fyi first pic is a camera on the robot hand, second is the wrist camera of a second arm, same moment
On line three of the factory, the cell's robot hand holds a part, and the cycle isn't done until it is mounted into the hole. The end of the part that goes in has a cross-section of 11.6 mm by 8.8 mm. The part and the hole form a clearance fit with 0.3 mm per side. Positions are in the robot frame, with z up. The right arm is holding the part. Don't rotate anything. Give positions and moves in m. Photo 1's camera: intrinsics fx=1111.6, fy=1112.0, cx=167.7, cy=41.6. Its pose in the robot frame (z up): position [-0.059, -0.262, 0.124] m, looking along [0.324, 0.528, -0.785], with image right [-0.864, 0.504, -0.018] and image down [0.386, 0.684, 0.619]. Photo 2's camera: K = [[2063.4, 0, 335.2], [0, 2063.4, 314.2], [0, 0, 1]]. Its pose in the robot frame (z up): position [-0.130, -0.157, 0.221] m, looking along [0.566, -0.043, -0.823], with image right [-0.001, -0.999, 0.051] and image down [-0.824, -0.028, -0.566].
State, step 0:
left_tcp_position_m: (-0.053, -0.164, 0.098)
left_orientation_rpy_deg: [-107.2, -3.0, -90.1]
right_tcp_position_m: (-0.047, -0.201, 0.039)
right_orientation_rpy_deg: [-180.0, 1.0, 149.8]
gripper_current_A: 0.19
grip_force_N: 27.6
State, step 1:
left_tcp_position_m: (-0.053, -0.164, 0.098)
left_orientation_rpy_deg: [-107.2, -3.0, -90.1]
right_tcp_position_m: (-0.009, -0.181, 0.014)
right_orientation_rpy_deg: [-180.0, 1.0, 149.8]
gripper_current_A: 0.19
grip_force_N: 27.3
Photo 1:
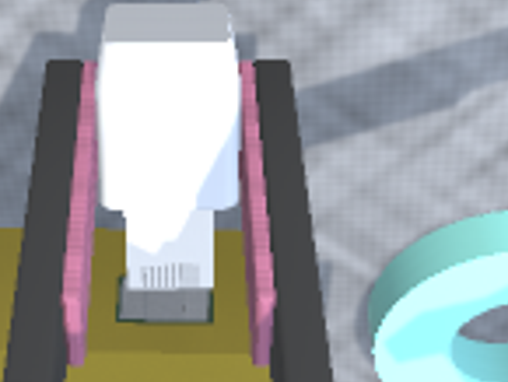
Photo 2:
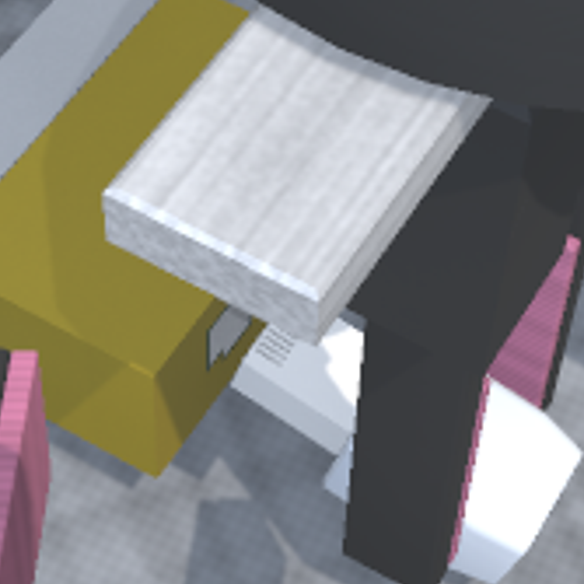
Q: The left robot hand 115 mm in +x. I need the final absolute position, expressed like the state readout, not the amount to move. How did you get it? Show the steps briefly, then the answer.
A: Now at (-0.053, -0.164, 0.098)
Move by (0.115, 0.000, 0.000)
x: -0.053 + 0.115 = 0.062
y: -0.164 + 0.000 = -0.164
z: 0.098 + 0.000 = 0.098
Final answer: (0.062, -0.164, 0.098)
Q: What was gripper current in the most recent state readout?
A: 0.19 A
